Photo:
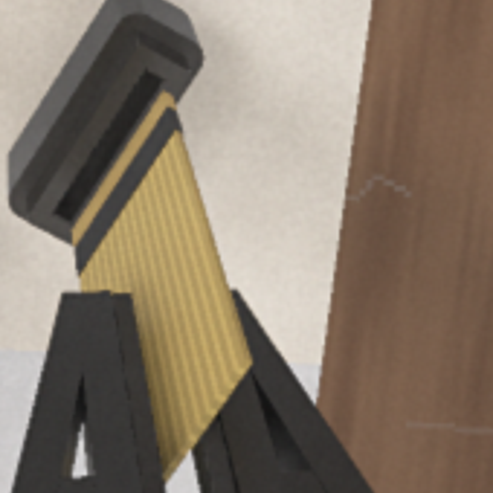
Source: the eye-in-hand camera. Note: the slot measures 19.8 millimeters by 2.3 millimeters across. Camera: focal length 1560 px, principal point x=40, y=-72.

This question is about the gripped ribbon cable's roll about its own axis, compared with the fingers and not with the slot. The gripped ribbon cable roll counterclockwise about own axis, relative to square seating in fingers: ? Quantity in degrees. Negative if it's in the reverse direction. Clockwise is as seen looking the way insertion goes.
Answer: -31
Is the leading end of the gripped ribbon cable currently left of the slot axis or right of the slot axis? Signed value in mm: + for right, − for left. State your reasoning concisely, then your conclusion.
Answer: Leading end at x=121, y=164, slot at x=108, y=148
Gap along the axis ≈ 6.9 mm
Pushed straight in, it lands at x=116, y=137
Its miss has a component of 9.8 px right
Scale that way ≈ 9.01 px/mm
Offset = 9.8 / 9.01 = 1.1 mm
Answer: 1.1
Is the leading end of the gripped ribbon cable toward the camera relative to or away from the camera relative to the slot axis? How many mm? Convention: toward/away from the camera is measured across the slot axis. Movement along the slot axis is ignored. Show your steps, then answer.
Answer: Leading end at x=121, y=164, slot at x=108, y=148
Gap along the axis ≈ 6.9 mm
Pushed straight in, it lands at x=116, y=137
Its miss has a component of 9.0 px toward the camera
Scale that way ≈ 8.3 px/mm
Offset = 9.0 / 8.3 = 1.1 mm
Answer: Toward, 1.1 mm
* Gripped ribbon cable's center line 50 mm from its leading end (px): x=177, y=441
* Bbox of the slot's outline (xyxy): [53, 71, 164, 223]
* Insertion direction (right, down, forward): [-0.04, -0.28, 0.96]
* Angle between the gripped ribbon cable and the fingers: 0°
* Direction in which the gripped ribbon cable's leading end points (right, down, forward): [-0.04, -0.28, 0.96]
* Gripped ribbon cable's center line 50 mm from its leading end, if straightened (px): x=177, y=441
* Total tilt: 0°
